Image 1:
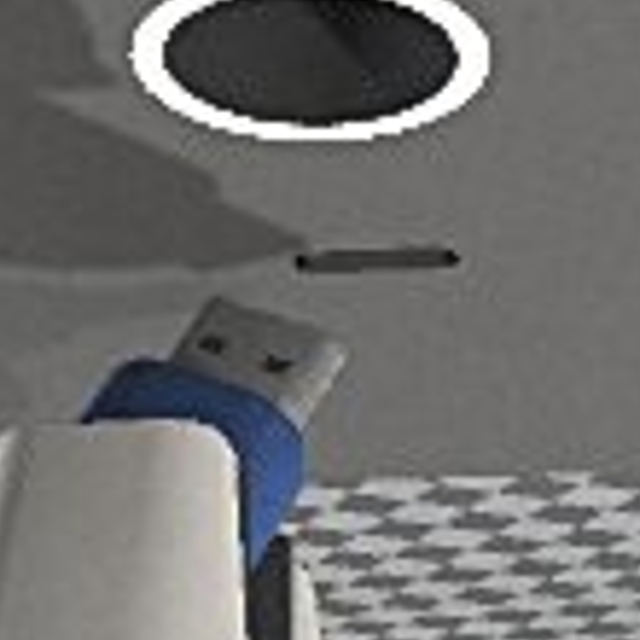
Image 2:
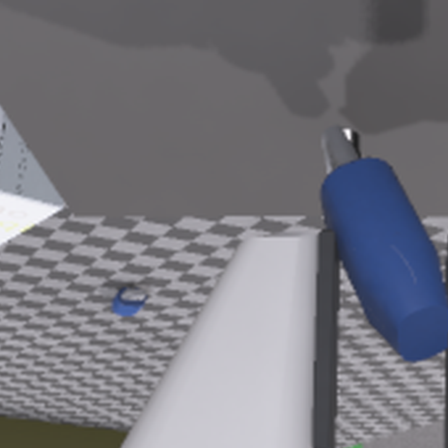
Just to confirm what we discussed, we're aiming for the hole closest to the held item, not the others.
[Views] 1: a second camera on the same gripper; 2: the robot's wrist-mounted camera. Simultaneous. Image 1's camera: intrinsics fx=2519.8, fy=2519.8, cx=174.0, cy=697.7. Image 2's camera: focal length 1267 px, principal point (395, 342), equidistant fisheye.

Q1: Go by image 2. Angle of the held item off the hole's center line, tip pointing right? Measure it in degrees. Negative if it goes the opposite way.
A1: -20
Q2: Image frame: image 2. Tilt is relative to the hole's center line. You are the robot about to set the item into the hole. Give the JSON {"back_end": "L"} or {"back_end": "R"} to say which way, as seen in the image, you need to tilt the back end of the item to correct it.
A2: {"back_end": "L"}
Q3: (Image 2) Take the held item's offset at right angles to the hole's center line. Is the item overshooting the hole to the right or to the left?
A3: left
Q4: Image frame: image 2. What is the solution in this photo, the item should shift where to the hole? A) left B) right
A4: B
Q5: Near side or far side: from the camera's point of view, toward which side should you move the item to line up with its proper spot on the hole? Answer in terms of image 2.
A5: Far side
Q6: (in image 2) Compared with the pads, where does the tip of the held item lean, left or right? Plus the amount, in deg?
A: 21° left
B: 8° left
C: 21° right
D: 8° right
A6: A
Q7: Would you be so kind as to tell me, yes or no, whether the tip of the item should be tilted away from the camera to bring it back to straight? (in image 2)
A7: No
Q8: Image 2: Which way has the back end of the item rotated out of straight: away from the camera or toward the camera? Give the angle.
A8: Toward the camera, 25°
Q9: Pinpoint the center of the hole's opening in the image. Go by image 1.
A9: (375, 260)
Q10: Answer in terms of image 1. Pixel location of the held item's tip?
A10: (276, 327)
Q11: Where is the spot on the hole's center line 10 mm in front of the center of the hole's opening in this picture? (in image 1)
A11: (370, 444)
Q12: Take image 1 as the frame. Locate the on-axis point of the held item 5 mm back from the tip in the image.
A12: (231, 394)
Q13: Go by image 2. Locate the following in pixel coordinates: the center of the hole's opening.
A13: (347, 145)
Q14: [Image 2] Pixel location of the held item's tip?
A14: (335, 153)
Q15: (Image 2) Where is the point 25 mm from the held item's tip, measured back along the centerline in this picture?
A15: (422, 328)
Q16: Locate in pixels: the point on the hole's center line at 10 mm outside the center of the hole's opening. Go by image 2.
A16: (345, 232)
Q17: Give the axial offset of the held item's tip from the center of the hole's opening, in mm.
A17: 3 mm
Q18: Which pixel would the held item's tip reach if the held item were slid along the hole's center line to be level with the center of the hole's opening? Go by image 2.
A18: (336, 126)
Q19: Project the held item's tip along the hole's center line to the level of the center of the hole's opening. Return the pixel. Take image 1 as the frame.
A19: (278, 271)
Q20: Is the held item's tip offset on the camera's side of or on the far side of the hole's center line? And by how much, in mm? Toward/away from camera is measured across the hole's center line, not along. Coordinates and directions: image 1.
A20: Far side, 2 mm
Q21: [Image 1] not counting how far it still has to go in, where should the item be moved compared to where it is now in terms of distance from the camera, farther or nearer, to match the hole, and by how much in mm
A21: nearer, 2 mm
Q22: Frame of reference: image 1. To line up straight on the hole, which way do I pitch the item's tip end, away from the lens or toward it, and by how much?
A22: Toward the lens, 19°
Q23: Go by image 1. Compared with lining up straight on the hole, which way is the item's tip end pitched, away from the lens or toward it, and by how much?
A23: Away from the lens, 19°
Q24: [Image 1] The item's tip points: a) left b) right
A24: b
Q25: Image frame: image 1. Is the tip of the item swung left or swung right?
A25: It's swung right.
